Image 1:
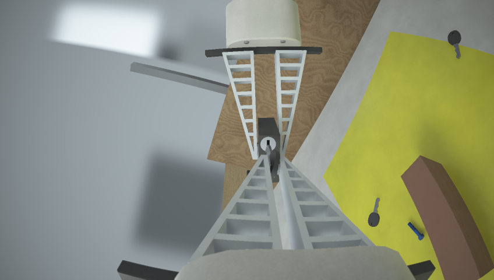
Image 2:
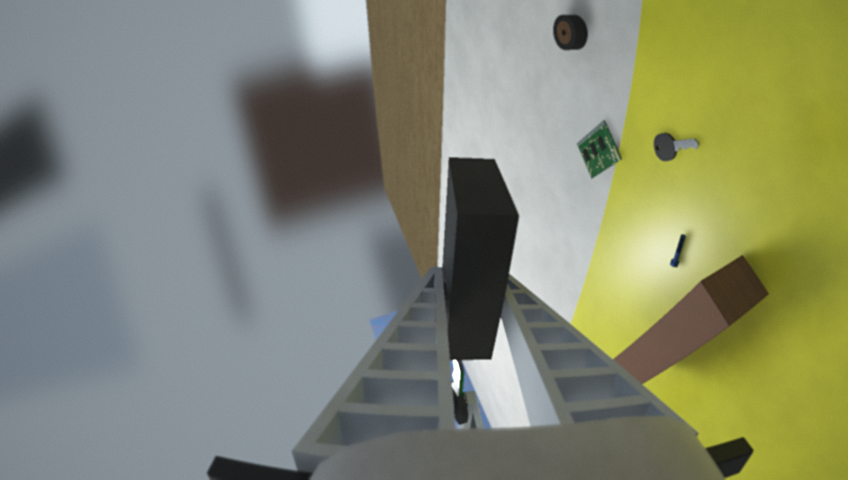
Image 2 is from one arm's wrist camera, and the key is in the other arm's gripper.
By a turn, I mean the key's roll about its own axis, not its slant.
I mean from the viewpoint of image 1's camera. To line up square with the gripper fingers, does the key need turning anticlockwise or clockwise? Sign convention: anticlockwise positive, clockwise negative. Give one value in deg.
14.2

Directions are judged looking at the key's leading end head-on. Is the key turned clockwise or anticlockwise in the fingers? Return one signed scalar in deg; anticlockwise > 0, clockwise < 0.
14.2

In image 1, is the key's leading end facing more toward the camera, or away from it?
away
